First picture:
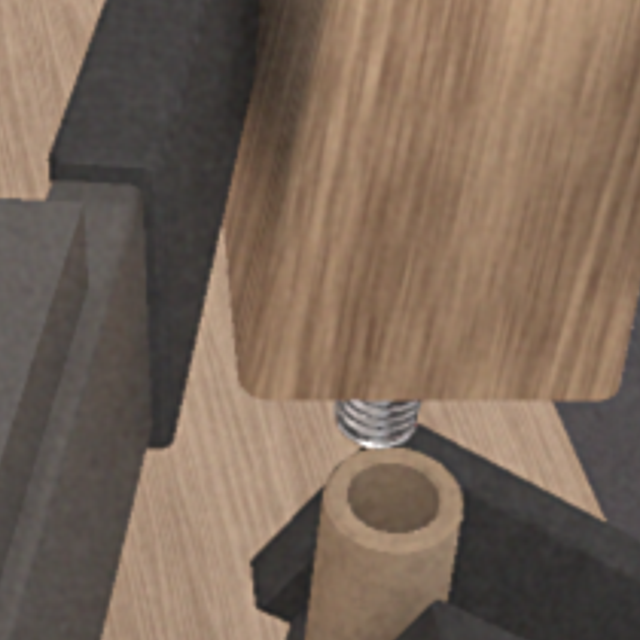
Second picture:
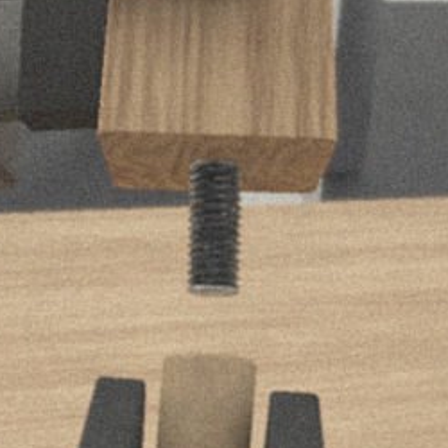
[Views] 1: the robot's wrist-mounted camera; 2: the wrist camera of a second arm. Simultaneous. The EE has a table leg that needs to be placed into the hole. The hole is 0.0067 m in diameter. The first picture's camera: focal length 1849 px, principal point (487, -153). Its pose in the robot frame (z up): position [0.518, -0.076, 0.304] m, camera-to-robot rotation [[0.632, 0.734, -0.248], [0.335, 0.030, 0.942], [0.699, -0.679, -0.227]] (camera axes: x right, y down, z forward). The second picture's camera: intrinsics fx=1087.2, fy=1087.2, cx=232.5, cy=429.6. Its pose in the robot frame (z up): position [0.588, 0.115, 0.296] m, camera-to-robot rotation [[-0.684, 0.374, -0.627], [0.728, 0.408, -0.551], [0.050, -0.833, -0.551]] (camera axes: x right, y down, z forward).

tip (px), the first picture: (374, 418)
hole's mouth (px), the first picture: (393, 494)
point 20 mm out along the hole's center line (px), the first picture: (426, 269)
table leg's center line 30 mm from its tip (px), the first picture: (452, 65)
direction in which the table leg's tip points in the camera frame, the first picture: [-0.19, 0.87, 0.46]
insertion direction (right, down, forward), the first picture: [-0.13, 0.89, 0.43]
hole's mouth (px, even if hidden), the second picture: (210, 358)
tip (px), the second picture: (213, 293)
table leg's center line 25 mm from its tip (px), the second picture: (219, 64)
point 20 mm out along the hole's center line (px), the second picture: (225, 174)
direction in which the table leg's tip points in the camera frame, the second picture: [-0.03, 1.00, -0.02]
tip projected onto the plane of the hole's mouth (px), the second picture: (207, 361)
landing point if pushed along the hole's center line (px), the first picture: (363, 498)
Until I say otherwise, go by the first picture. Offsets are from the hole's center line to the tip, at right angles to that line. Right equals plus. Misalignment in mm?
-2 mm
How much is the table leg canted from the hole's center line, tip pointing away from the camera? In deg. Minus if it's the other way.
2
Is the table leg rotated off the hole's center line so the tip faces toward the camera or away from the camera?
away
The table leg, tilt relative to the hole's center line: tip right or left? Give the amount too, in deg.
left, 4°
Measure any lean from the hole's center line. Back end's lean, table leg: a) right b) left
a
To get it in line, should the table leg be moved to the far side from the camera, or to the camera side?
To the far side from the camera, 1 mm.
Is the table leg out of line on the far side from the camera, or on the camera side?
On the camera side, 1 mm.
